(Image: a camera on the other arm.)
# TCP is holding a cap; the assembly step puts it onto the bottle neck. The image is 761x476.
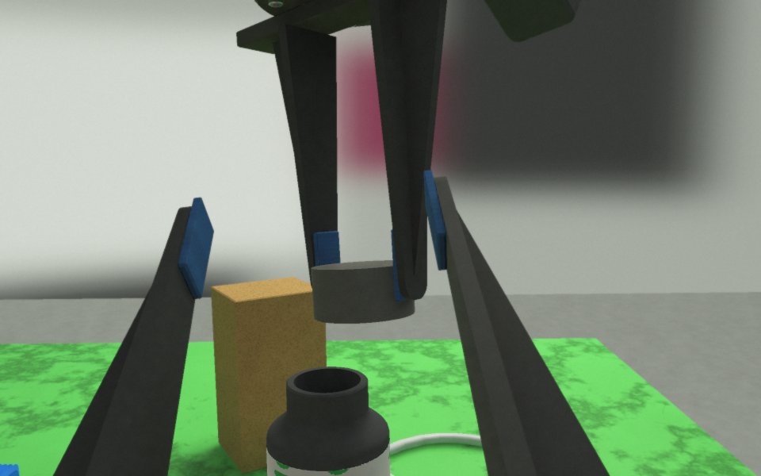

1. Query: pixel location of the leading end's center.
(364, 314)

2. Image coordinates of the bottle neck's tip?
(327, 380)

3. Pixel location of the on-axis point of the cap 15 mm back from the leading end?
(362, 270)

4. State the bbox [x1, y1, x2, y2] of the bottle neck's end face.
[287, 366, 366, 395]

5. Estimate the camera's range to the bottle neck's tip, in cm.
22.6 cm

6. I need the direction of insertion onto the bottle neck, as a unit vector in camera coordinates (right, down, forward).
[0.01, 0.99, 0.13]

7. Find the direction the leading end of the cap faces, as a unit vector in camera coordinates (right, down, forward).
[0.06, 1.00, 0.03]

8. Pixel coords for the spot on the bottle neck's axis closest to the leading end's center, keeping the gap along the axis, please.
(325, 308)

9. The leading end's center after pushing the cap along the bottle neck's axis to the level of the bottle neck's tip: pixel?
(365, 389)

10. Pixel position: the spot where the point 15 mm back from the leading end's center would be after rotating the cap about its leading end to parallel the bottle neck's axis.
(364, 271)

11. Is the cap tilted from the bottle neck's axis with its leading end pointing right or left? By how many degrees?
Right, 2°

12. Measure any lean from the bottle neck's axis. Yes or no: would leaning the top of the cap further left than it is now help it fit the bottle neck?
no

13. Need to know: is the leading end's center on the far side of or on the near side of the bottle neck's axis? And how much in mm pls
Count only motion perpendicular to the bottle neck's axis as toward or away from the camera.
Near side, 10.7 mm

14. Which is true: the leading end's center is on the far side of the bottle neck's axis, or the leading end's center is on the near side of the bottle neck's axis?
Near side

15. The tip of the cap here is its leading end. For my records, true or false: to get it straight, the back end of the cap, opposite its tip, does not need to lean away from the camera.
True

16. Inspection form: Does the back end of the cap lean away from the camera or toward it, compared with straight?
The back end leans 6° away from the camera.
